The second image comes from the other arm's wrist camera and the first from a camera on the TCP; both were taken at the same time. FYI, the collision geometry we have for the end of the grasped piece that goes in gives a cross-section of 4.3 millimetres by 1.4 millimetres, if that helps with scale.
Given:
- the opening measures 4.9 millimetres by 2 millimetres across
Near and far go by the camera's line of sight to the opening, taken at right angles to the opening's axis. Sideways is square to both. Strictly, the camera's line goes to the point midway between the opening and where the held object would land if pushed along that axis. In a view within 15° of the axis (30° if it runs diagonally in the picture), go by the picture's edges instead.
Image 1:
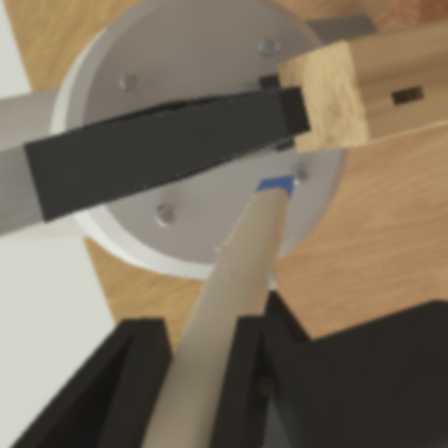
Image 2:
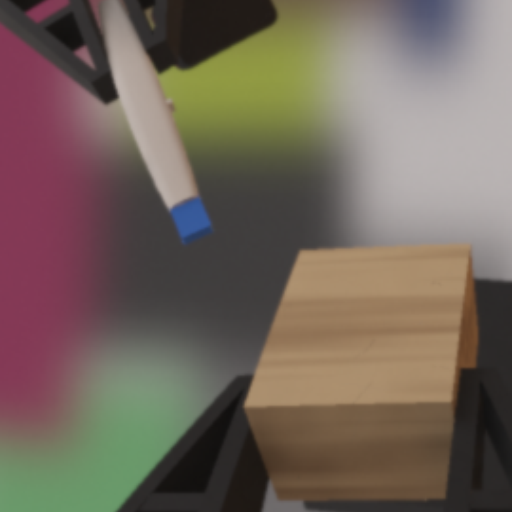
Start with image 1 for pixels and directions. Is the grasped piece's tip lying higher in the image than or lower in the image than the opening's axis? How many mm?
Lower, 9.0 mm

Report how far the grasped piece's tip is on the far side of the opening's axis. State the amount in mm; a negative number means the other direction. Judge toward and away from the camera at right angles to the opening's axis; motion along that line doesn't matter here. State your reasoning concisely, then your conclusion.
Image 1: leading end at [278, 181], opening at [407, 95]
Image 2: leading end at [197, 235], opening at [364, 279]
Let g be the gap along the axis, d the offset away from image 1's camera, and s the offset downward in image 1
s ≈ 9.0 mm
In image 1 it looks -18.5 mm out along the axis: 0.44 g + 0.89 d - 0.06 s = -18.5
In image 2 it looks -23.3 mm across the axis (right is positive): 0.89 d - 0.46 s = -23.3
Solving: g = 2.7 mm, d = -21.5 mm
Answer: -21.5

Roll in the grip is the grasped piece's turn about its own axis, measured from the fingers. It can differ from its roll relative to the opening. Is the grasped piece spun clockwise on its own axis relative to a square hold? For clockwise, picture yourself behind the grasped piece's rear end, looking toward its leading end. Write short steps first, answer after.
Across its leading end, its midline runs from [262, 184] to [294, 179]
Square in the fingers, that would run from [261, 182] to [294, 181]
So it's rolled about 9° counterclockwise
Answer: No

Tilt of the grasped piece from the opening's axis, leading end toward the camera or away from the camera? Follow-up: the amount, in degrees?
Away, 30°

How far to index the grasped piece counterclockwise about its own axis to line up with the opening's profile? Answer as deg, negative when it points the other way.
1
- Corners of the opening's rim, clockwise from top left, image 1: [390, 92], [421, 85], [424, 98], [394, 106]
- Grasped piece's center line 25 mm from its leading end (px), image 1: [247, 261]
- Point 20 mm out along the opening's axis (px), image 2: [386, 199]
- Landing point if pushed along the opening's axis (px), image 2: [190, 247]
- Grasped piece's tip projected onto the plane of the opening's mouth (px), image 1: [270, 182]
